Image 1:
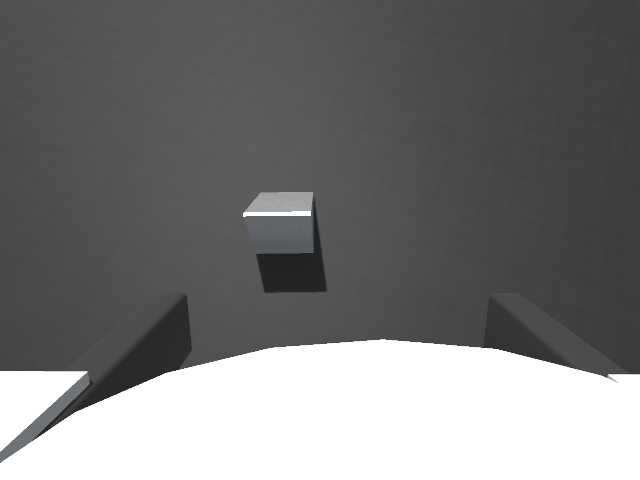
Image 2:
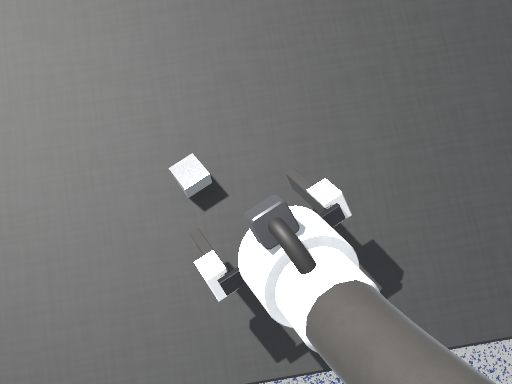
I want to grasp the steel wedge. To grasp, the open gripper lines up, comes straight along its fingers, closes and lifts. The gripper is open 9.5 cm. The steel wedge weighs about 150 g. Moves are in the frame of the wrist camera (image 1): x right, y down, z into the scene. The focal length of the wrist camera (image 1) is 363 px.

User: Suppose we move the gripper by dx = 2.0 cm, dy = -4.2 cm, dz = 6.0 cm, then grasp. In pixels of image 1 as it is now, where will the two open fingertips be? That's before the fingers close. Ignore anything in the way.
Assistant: (275, 209) and (468, 209)

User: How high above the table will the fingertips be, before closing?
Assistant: 1.1 cm

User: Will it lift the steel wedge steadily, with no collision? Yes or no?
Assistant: No

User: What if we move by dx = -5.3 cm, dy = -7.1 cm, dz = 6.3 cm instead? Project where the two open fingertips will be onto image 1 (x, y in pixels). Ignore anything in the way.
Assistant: (130, 151) and (320, 150)

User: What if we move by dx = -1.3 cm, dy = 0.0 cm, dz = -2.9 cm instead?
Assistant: (98, 347) and (485, 349)

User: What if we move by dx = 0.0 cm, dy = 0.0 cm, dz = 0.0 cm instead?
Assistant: (191, 321) and (484, 322)

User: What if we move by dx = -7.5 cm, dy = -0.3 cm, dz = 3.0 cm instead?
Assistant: (33, 298) and (265, 299)

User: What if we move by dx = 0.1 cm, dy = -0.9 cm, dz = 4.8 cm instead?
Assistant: (230, 278) and (438, 278)

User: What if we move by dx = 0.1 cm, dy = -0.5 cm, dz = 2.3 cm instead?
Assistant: (214, 294) and (459, 294)

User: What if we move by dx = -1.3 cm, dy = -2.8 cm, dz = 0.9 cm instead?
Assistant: (162, 236) and (433, 236)

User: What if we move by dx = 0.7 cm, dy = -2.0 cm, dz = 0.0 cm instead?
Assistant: (212, 260) and (505, 261)
